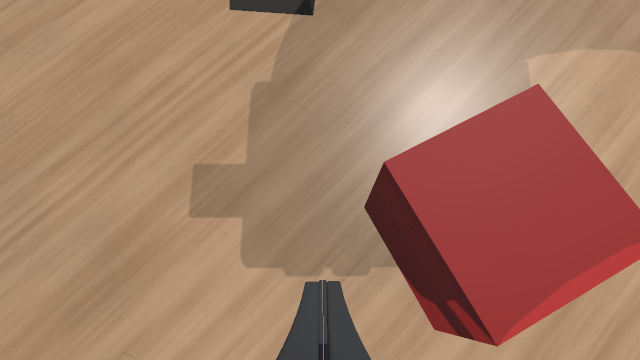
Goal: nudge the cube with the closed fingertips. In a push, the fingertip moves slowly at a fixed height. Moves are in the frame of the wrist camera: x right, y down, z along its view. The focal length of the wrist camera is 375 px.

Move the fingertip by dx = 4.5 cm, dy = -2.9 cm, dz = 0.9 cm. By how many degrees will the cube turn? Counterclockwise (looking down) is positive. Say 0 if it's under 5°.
-7

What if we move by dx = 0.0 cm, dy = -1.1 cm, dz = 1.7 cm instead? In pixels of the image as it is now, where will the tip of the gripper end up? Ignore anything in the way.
(322, 256)

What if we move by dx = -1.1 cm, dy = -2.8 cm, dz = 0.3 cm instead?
(298, 221)

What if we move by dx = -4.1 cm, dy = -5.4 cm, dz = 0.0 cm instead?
(227, 162)
